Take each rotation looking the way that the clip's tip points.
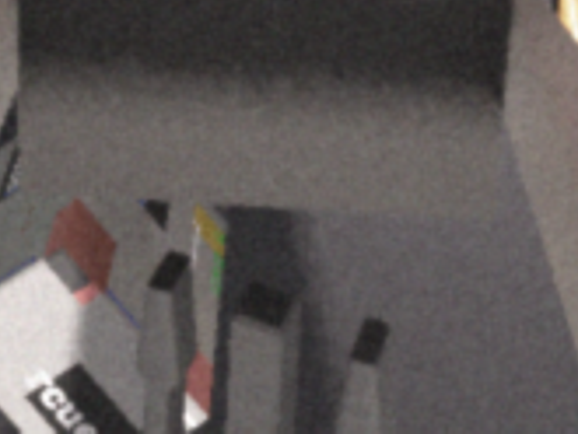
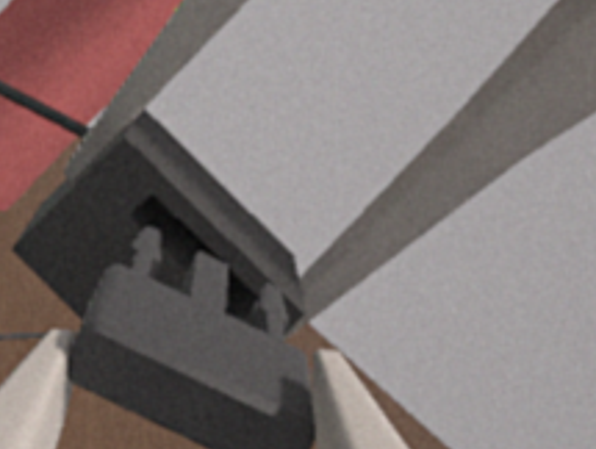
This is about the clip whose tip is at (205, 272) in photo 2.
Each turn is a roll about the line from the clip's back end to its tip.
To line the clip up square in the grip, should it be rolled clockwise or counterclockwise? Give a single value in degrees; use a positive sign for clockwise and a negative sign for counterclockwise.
-21

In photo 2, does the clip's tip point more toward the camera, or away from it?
Away

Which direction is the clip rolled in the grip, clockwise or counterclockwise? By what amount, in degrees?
21° clockwise
